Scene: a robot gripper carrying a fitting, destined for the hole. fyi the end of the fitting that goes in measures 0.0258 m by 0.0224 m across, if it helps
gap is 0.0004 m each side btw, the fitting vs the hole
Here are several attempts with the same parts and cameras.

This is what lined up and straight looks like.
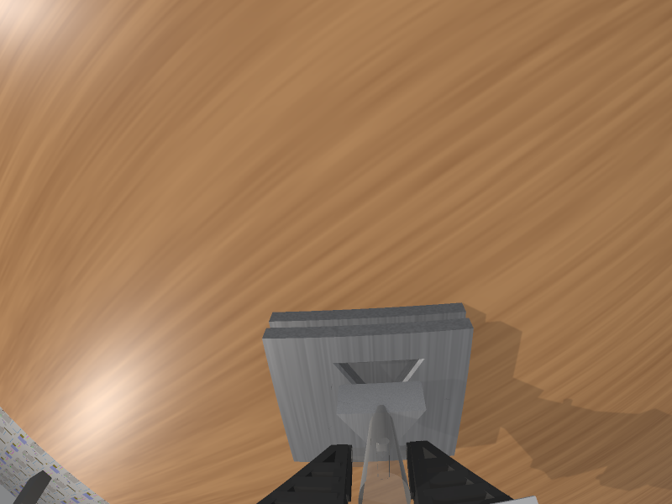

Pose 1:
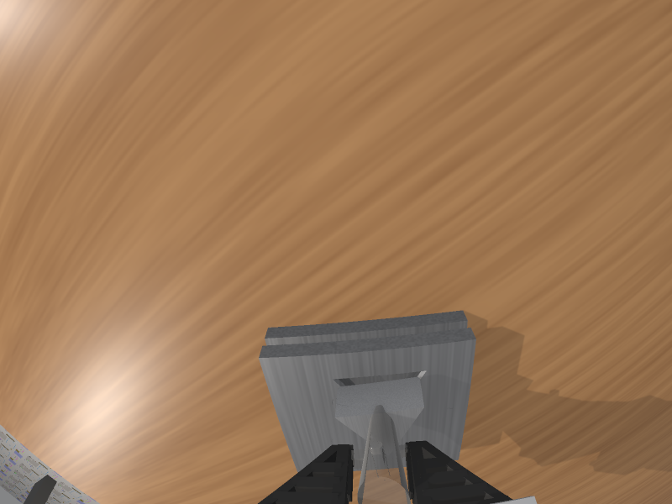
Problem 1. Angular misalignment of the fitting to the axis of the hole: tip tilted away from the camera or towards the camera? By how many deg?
0.0°
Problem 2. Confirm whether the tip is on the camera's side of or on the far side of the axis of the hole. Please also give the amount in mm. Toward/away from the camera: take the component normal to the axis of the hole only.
camera's side, 2.8 mm
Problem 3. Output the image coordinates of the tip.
(381, 397)
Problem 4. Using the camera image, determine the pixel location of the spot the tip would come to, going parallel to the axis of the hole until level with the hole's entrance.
(380, 388)
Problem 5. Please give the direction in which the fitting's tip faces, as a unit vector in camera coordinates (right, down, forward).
[0.05, -0.42, 0.91]
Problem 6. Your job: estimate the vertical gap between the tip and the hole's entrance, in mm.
4.1 mm

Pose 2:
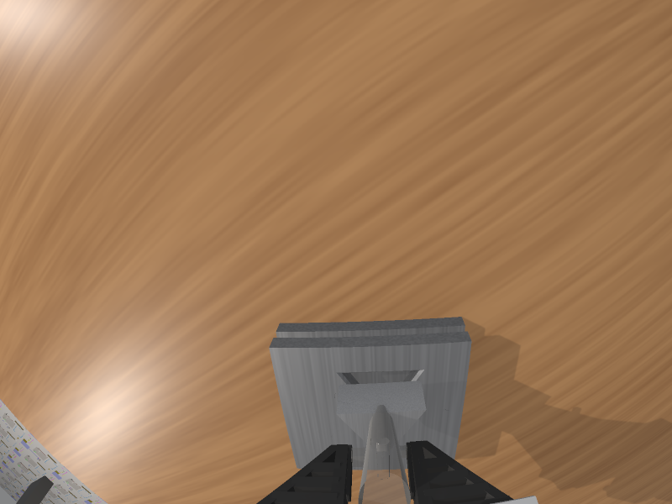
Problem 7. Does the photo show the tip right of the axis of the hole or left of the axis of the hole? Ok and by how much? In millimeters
left, 0.2 mm
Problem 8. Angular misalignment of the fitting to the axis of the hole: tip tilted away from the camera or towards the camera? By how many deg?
towards, 2.4°
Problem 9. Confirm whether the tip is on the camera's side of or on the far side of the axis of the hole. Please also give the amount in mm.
camera's side, 5.9 mm
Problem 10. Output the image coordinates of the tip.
(380, 398)
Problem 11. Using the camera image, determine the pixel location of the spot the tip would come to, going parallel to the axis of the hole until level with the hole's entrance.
(380, 378)
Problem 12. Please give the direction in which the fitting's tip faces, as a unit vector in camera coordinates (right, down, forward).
[0.04, -0.38, 0.92]
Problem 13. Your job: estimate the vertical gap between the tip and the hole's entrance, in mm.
11.0 mm
